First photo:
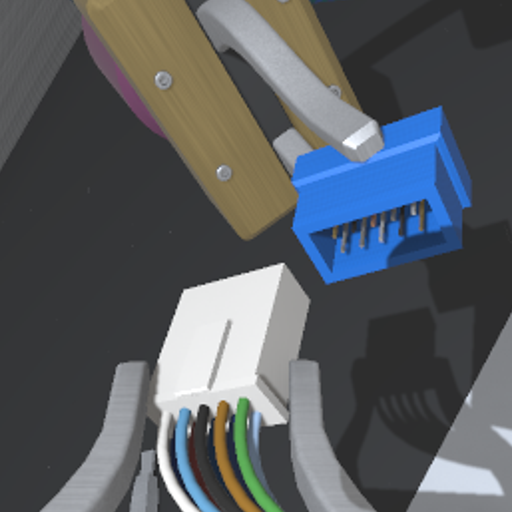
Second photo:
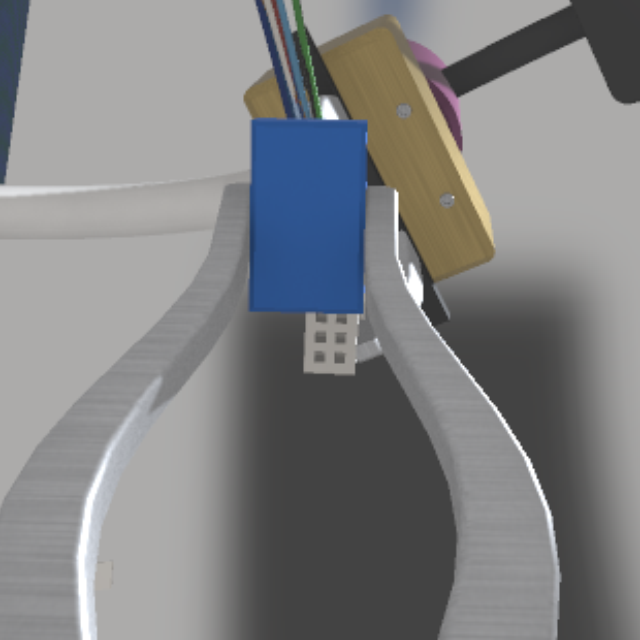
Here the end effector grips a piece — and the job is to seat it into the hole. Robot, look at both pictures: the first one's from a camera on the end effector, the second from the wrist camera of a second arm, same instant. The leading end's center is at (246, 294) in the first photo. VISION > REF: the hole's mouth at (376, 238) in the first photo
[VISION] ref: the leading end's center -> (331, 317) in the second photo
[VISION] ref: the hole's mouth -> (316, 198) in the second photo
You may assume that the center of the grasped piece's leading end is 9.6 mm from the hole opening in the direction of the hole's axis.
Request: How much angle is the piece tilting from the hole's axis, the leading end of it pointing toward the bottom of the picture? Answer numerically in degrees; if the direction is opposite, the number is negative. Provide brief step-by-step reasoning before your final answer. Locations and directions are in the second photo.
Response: Leading end at (331, 317)
10 mm back along its center line: (333, 306)
If it were straight, that would be at (333, 304)
The difference has a component of 2.1 px toward the bottom of the picture
At about 4.42 px/mm, that's 2.1 / 4.42 = 0.5 mm
Its back end leans asin(0.5 / 10) = 3° that way, so its leading end points toward the top of the picture
Final answer: -3
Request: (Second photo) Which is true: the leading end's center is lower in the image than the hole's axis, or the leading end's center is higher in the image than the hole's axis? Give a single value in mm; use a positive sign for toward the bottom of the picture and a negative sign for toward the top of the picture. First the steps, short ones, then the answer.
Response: Leading end at (331, 317), hole at (316, 198)
Gap along the axis ≈ 9.6 mm
Pushed straight in, it lands at (329, 331)
Its miss has a component of 132.9 px toward the bottom of the picture
Scale that way ≈ 5.0 px/mm
Offset = 132.9 / 5.0 = 26.6 mm
Final answer: 26.6
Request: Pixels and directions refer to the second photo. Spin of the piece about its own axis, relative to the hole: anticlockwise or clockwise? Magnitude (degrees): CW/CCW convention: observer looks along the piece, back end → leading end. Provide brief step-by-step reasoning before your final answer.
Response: Across its leading end, its midline runs from (305, 316) to (357, 318)
Matched to the hole, that would run from (305, 317) to (357, 318)
So it's rolled about 1° anticlockwise
Final answer: 1 deg anticlockwise
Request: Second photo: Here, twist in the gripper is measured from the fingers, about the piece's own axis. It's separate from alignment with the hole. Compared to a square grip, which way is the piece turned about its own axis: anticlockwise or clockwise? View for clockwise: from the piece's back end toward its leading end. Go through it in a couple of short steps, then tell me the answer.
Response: Across its leading end, its midline runs from (305, 316) to (357, 318)
Square in the fingers, that would run from (308, 329) to (354, 306)
So it's rolled about 29° anticlockwise
Final answer: Anticlockwise
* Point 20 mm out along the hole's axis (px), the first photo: (369, 311)
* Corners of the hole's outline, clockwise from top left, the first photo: (307, 234), (426, 198), (446, 242), (332, 273)
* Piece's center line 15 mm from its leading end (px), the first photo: (229, 350)
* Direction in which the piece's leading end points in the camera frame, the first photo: [0.20, -0.76, 0.63]
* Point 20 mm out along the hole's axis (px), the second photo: (322, 185)
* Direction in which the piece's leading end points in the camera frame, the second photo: [-0.01, 0.02, -1.00]
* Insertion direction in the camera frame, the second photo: [-0.02, 0.07, -1.00]
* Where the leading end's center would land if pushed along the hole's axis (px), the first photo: (253, 261)
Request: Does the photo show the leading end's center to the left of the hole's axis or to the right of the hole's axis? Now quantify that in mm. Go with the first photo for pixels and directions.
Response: 23.9 mm left
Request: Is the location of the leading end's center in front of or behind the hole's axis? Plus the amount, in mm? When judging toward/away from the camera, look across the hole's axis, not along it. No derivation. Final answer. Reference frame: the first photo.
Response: 11.9 mm behind
